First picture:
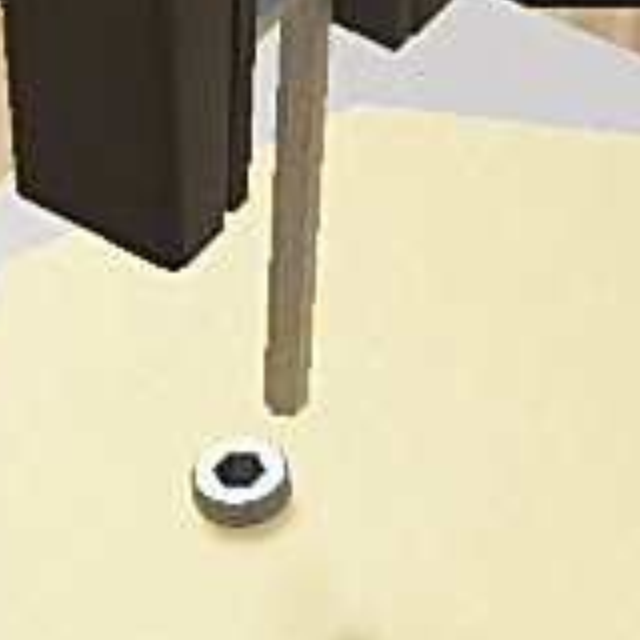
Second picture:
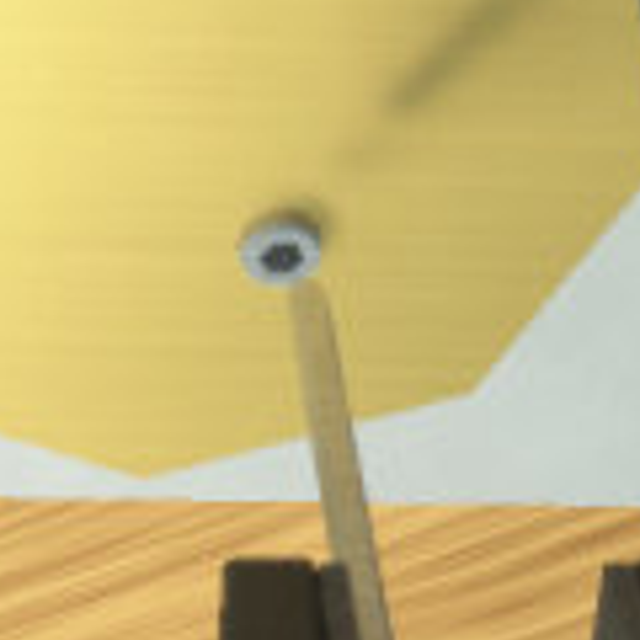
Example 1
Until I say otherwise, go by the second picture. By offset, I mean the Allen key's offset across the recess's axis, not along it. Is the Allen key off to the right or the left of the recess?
It's off to the right.
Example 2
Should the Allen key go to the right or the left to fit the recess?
It should go to the left.
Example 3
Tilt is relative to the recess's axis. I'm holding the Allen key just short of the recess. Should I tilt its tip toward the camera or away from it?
Toward the camera.
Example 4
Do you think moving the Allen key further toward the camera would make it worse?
Yes
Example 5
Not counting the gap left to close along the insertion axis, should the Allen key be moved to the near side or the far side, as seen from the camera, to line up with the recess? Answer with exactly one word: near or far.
far
